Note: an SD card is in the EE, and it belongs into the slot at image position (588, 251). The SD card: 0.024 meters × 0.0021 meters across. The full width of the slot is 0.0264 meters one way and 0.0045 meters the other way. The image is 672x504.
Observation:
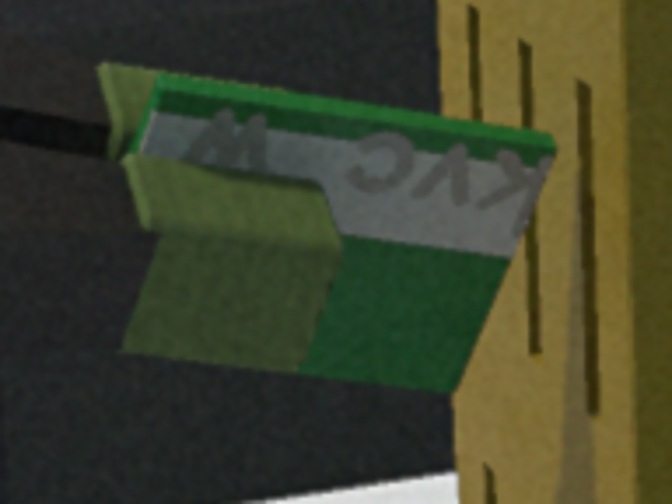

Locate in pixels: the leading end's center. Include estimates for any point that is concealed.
(504, 265)
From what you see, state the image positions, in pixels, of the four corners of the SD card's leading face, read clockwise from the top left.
(553, 132), (560, 148), (457, 393), (451, 377)
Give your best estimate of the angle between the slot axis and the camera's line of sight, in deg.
76
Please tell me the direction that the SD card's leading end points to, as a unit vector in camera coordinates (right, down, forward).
[0.94, 0.13, 0.32]
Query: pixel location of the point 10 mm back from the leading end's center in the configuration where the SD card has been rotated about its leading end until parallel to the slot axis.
(378, 276)
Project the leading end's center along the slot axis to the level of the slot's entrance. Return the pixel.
(567, 260)
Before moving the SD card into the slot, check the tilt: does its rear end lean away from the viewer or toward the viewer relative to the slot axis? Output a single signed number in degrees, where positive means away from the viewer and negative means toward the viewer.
-11
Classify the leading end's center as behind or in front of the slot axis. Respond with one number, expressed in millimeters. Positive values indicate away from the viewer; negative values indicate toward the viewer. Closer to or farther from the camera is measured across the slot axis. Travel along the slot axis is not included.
7
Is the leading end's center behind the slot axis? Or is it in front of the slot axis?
Behind
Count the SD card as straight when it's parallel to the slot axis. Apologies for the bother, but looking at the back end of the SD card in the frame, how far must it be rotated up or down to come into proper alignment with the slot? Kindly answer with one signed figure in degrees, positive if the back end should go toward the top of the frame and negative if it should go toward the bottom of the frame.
-12°
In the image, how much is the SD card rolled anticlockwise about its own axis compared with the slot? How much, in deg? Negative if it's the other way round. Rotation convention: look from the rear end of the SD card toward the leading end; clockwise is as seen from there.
-24
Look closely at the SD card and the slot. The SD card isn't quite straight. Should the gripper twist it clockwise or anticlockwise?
anticlockwise
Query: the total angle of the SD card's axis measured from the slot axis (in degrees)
16
